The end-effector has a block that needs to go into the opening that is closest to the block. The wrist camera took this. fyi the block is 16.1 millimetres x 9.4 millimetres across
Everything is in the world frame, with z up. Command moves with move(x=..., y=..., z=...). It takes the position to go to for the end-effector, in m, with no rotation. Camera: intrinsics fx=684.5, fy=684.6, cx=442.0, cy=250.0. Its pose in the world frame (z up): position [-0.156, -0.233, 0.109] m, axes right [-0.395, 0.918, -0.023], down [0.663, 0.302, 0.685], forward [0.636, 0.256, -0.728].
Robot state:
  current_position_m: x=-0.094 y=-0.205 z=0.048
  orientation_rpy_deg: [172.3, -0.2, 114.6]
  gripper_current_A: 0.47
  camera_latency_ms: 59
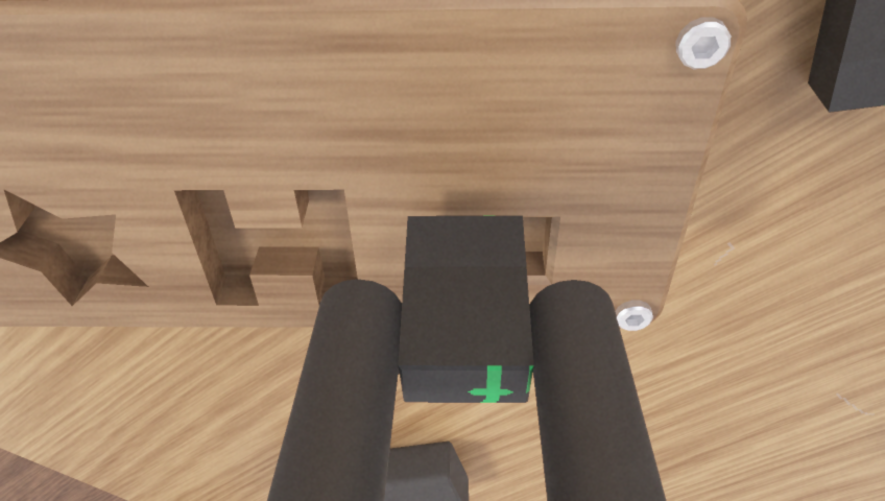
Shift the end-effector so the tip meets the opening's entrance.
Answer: move(x=-0.088, y=-0.198, z=0.043)

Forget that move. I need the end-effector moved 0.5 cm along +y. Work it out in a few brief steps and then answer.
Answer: Now at x=-0.094 y=-0.205 z=0.048
Move by x=0.000 y=0.005 z=0.000
x: -0.094 + 0.000 = -0.094
y: -0.205 + 0.005 = -0.200
z: 0.048 + 0.000 = 0.048
Final answer: move(x=-0.094, y=-0.200, z=0.048)

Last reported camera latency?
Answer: 59 ms
